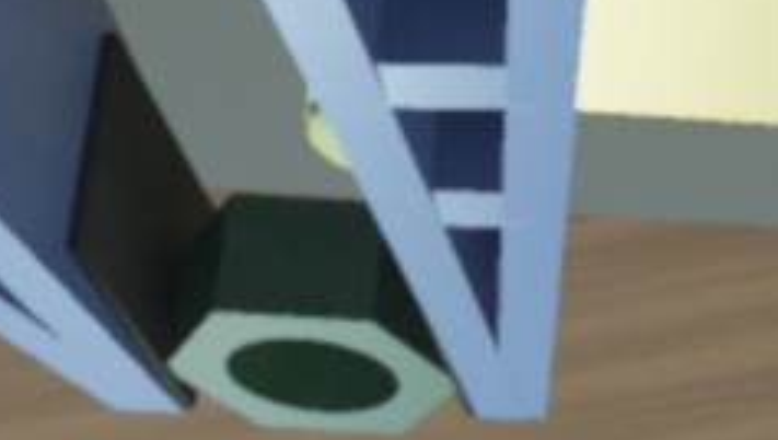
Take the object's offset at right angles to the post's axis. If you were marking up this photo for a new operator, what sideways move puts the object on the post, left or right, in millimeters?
Right, 1.9 mm

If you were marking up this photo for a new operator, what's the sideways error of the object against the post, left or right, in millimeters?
Left, 1.9 mm
